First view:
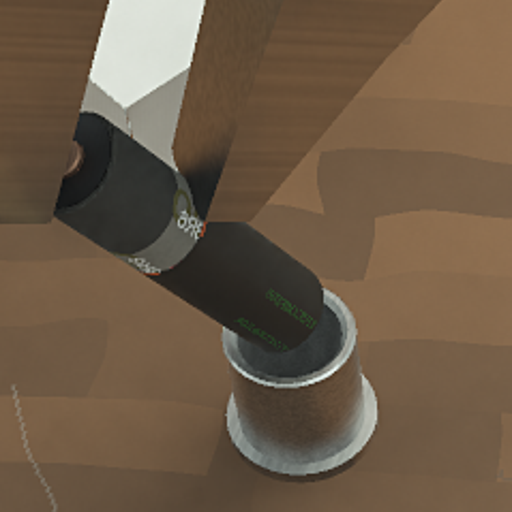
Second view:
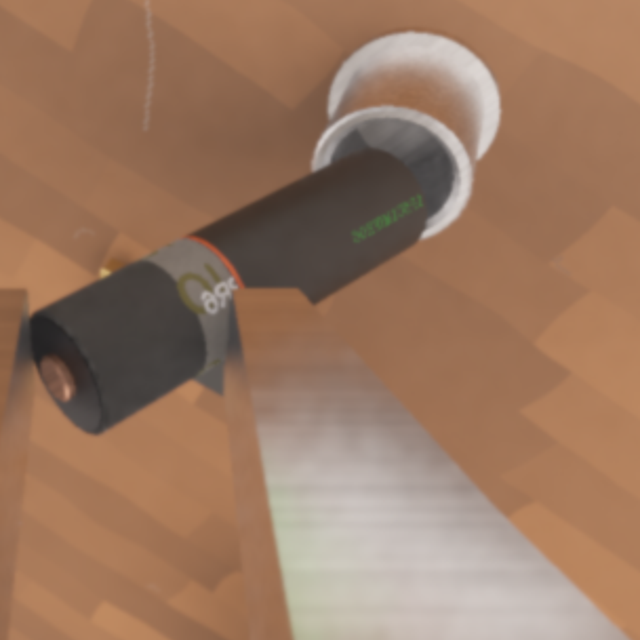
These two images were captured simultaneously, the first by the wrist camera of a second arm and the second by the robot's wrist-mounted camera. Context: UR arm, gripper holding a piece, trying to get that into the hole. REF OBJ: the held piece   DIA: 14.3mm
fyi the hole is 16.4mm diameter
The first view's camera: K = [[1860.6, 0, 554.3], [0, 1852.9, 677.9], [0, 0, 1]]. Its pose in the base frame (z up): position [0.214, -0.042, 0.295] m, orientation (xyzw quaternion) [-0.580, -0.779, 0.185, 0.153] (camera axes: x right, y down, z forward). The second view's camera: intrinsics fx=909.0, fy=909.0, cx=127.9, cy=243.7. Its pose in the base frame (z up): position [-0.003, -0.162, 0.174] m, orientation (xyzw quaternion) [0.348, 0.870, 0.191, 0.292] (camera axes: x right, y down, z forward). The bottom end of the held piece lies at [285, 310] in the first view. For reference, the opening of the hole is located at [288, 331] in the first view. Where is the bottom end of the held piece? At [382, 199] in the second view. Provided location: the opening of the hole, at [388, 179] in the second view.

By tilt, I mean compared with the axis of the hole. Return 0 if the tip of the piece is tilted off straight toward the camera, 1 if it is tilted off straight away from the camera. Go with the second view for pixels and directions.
0

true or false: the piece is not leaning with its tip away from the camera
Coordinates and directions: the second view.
true

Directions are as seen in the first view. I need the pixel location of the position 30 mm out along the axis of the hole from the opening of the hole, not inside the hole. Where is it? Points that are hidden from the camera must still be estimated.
[267, 197]

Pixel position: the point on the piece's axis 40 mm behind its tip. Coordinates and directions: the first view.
[119, 195]

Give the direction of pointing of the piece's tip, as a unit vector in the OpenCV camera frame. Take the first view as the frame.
[0.43, 0.21, 0.88]

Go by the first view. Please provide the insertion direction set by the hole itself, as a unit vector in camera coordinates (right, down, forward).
[-0.02, 0.46, 0.89]

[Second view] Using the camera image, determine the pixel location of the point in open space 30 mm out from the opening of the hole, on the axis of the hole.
[344, 312]

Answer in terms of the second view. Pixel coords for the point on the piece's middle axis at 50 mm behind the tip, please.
[63, 374]

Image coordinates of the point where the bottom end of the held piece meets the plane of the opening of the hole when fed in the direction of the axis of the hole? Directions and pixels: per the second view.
[388, 179]

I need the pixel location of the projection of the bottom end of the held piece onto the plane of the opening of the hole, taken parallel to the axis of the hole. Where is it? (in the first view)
[288, 332]

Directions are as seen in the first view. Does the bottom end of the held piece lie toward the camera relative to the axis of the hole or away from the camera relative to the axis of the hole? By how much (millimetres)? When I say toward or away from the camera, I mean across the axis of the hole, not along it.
0.0 mm
